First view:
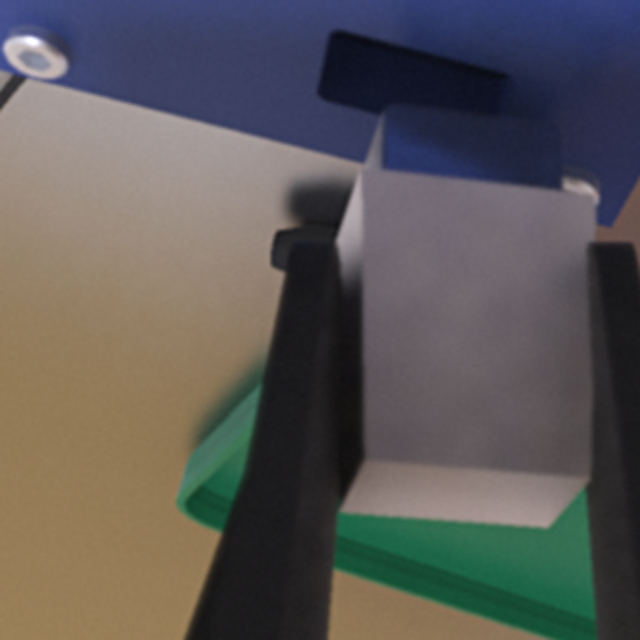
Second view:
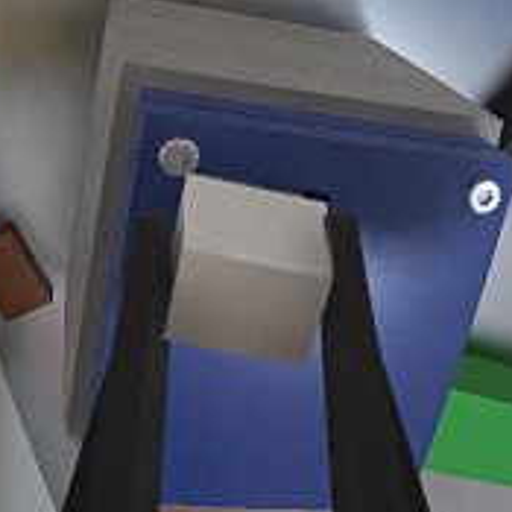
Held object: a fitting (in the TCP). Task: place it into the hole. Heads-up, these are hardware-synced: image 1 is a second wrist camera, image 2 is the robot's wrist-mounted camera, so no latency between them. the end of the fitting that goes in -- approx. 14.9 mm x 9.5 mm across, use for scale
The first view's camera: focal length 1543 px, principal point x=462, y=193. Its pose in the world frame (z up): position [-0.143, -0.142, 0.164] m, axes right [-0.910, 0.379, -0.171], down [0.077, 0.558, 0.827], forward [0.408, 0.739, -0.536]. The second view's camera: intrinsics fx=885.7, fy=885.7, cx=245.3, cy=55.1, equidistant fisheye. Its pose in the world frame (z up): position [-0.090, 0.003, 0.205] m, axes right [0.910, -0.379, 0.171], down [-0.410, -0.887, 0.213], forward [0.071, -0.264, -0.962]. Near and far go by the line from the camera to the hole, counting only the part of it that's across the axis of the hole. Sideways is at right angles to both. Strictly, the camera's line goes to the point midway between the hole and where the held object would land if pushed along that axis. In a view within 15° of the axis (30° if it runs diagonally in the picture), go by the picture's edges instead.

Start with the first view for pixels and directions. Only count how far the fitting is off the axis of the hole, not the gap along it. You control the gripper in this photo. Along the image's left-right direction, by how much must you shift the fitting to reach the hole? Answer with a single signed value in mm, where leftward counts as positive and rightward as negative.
+4.8 mm

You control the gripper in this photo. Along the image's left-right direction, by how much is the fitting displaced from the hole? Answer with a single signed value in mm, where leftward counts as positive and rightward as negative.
-4.8 mm

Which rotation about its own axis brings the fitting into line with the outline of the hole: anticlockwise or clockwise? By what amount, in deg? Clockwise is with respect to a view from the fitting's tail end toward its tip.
anticlockwise, 2°

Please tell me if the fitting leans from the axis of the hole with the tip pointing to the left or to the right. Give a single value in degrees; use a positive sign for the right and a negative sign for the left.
-10

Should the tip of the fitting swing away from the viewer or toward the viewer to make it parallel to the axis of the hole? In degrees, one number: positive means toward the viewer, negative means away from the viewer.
-1

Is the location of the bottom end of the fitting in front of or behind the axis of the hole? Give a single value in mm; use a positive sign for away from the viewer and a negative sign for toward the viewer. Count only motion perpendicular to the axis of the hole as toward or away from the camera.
2.0

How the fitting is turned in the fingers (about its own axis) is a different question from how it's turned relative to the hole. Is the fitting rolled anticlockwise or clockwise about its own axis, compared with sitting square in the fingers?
clockwise

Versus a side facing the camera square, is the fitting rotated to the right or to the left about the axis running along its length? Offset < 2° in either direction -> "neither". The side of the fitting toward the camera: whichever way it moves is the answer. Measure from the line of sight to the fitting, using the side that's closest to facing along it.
right
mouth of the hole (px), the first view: x=414, y=88
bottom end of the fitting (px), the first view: x=461, y=141
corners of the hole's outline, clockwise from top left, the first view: x=330, y=26, x=519, y=76, x=492, y=145, x=315, y=98
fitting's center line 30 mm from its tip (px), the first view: x=461, y=484
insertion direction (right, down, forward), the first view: [0.17, -0.83, 0.54]
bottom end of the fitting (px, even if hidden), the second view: x=246, y=213
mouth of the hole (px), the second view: x=273, y=220
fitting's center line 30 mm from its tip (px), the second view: x=246, y=306
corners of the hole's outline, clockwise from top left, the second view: x=227, y=180, x=332, y=193, x=316, y=257, x=213, y=246
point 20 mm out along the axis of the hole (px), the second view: x=305, y=281
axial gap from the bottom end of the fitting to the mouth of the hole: 2.9 mm
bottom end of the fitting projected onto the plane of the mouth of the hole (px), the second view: x=242, y=205
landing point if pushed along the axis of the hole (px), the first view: x=467, y=114

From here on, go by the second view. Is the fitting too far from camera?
No
